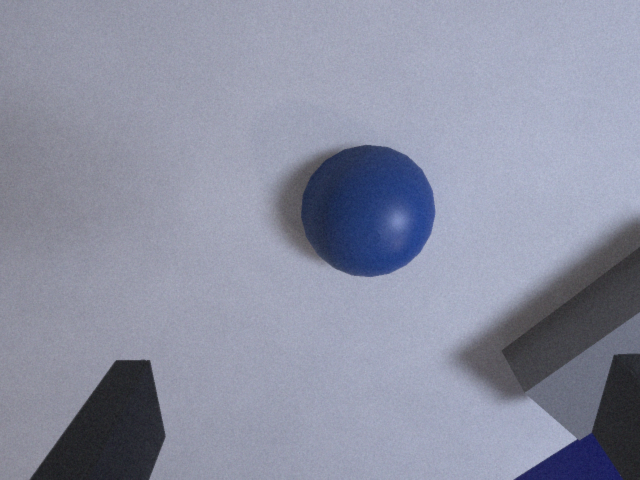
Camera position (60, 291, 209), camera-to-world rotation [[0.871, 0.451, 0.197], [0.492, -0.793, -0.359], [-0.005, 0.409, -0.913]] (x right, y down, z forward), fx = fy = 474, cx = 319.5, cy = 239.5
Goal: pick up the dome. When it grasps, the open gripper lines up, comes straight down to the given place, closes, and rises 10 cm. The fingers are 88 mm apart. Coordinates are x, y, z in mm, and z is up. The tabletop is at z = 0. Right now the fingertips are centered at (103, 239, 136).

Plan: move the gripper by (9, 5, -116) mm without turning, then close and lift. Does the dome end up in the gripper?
No

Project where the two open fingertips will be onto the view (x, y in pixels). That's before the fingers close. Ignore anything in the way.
(268, 202) and (478, 199)
